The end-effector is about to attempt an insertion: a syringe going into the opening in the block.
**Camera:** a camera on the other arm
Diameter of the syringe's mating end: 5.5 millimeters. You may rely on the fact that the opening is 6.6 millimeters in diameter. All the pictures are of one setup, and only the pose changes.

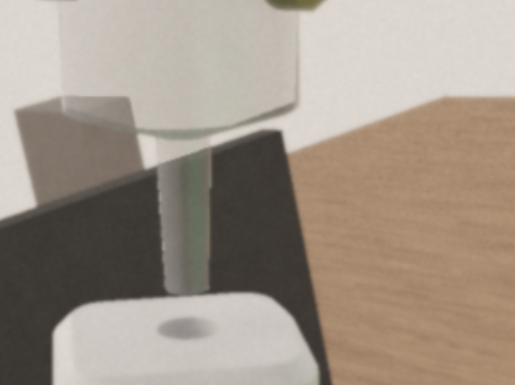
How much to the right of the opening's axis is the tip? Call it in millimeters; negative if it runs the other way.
0.0

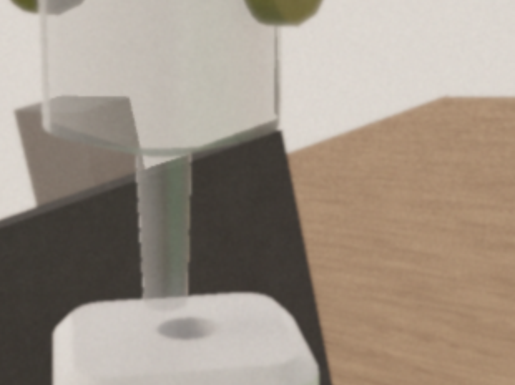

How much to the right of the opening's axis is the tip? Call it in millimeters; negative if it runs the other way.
-2.3

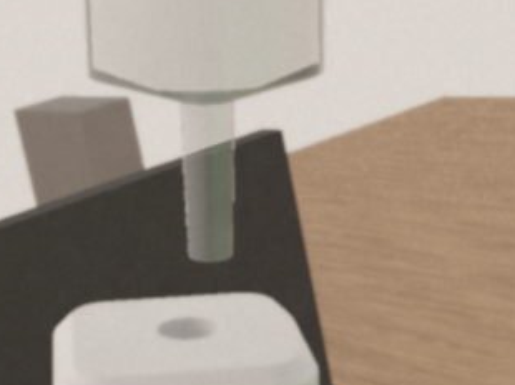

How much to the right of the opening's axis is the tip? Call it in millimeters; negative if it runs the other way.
2.5

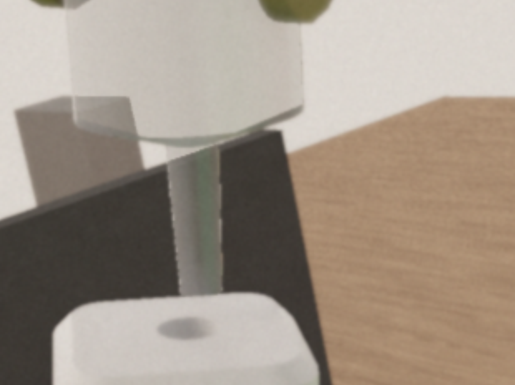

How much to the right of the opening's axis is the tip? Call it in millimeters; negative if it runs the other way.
1.5

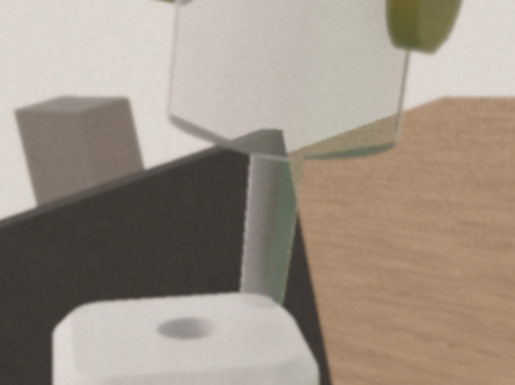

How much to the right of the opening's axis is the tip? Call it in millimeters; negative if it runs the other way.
7.7

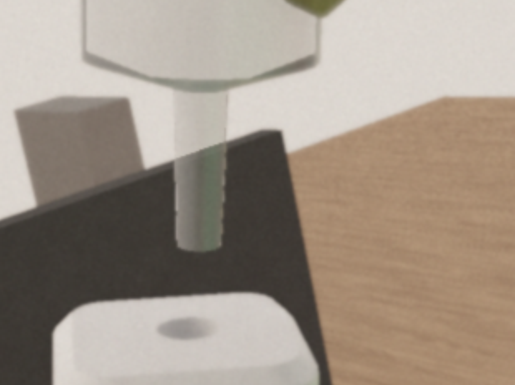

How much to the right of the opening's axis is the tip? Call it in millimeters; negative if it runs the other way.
1.3

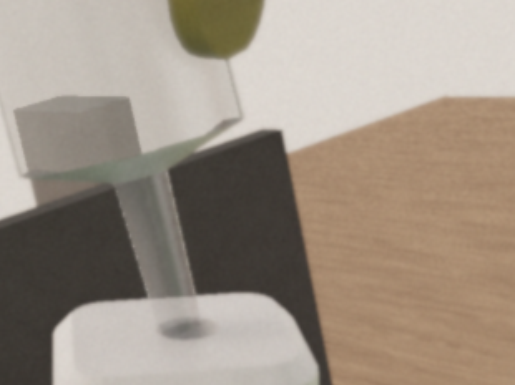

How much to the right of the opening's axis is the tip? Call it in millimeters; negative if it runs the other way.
-0.8
